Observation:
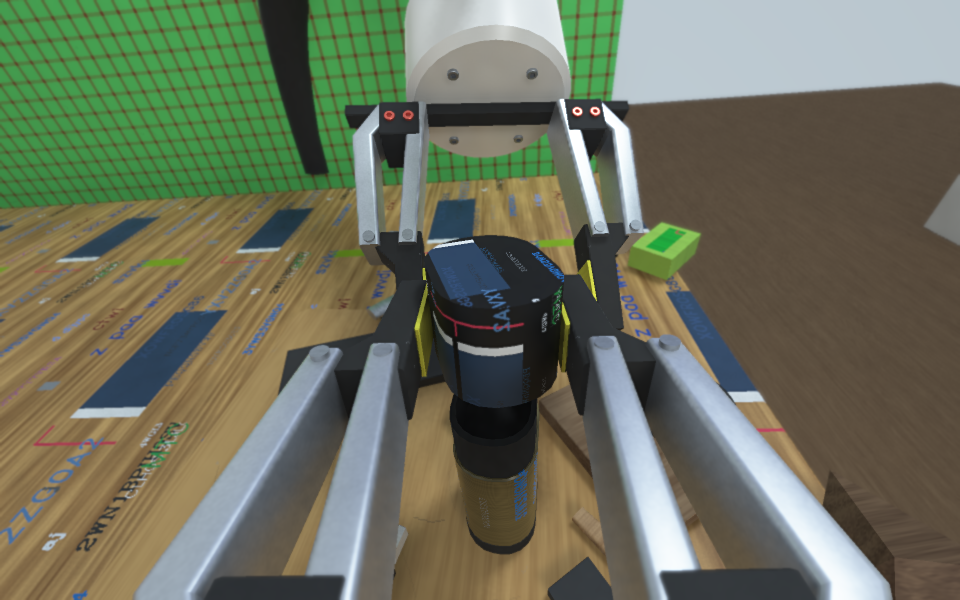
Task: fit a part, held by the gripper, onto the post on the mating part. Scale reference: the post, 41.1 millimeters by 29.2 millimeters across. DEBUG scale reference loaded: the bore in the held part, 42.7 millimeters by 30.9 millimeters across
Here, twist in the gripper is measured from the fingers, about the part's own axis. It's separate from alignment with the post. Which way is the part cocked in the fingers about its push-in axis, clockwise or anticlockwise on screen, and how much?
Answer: anticlockwise, 17°
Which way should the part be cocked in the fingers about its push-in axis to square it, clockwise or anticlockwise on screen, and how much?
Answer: clockwise, 17°
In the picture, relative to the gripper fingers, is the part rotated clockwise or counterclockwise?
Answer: It's rotated counterclockwise.
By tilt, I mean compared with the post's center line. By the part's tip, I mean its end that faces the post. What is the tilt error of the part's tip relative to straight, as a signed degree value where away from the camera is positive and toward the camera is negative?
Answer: -7°
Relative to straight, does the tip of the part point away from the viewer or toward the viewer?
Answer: toward
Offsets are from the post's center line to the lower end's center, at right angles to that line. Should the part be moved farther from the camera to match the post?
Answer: No
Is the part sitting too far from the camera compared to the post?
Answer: Yes
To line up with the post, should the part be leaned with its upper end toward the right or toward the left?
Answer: Its upper end should be leaned toward the left.
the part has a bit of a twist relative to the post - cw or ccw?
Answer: ccw
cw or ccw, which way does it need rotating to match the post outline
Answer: cw
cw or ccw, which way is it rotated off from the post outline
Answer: ccw
